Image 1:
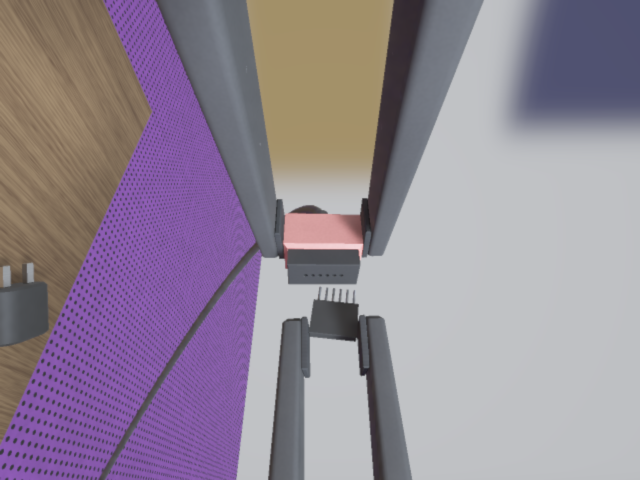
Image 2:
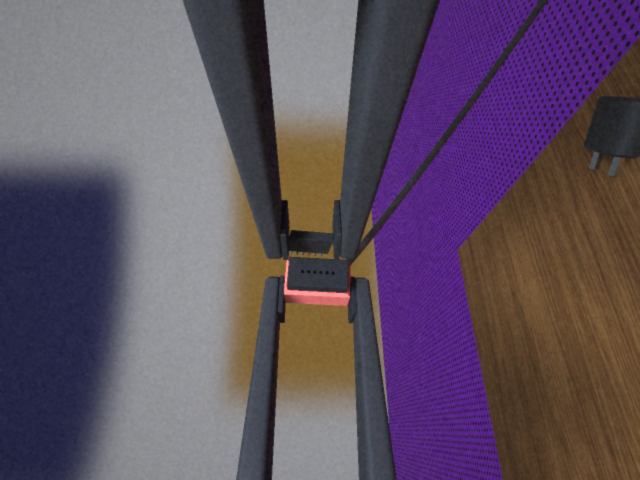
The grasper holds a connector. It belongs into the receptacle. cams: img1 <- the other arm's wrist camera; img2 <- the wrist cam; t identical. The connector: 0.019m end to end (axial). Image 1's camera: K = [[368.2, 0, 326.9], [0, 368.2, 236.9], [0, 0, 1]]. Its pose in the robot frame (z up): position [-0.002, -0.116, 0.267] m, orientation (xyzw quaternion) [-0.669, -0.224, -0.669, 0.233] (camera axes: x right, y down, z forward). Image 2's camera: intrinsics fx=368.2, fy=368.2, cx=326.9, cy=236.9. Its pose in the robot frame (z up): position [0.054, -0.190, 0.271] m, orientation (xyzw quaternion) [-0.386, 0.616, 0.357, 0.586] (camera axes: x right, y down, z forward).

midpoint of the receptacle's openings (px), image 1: (323, 275)
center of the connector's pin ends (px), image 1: (337, 289)
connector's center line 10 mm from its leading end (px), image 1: (335, 313)
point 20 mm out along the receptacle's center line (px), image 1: (324, 327)
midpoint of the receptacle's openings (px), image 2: (318, 272)
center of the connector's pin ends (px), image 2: (305, 254)
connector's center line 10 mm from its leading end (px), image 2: (309, 245)
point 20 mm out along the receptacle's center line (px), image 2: (319, 254)
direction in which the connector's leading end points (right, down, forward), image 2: [-0.18, 0.40, 0.90]
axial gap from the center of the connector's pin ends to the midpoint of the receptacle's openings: 1.1 mm
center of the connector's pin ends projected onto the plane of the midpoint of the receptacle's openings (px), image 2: (306, 255)
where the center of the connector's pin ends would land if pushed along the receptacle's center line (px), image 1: (337, 286)
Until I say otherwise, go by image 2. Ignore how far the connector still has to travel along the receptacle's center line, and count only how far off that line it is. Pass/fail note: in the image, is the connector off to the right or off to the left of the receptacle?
Off to the left
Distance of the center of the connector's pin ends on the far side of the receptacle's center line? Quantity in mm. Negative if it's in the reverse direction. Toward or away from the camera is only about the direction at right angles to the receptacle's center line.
7.5
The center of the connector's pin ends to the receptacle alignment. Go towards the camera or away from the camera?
towards
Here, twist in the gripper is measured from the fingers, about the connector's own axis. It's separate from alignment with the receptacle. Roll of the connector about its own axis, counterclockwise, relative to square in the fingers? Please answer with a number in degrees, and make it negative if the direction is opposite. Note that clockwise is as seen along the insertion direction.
-2
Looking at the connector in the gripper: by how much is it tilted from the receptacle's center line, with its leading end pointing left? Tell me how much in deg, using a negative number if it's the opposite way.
8
